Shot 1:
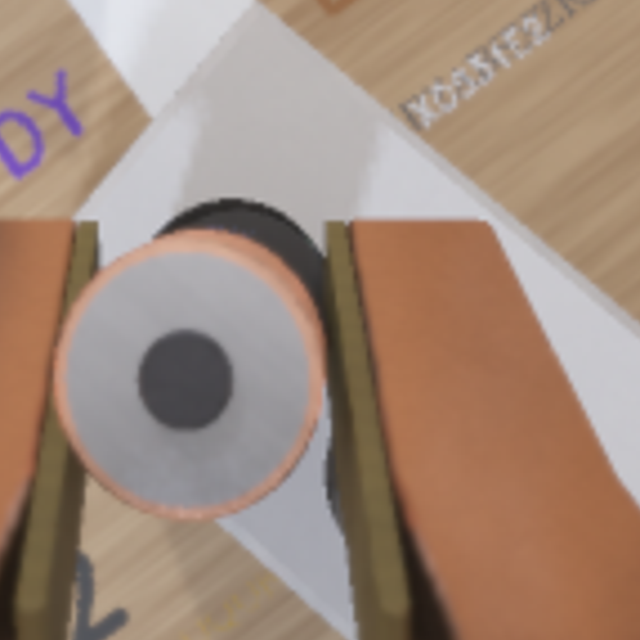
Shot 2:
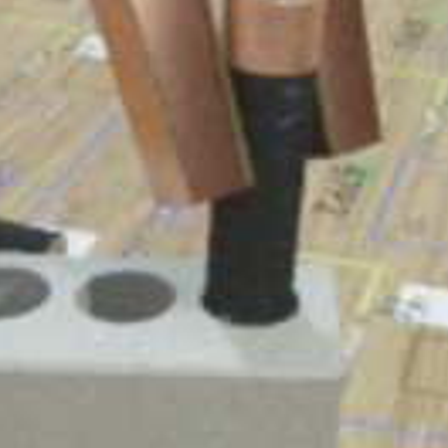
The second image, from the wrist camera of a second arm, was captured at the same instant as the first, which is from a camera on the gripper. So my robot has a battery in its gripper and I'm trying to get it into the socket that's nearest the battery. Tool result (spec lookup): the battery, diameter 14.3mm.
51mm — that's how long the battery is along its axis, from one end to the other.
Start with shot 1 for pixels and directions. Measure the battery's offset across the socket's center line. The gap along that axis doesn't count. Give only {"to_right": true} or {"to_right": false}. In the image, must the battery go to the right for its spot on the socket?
{"to_right": false}

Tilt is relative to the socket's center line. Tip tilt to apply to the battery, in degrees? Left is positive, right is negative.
+4°

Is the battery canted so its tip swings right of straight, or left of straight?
Right

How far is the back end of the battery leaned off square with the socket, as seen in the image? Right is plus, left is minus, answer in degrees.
-4°
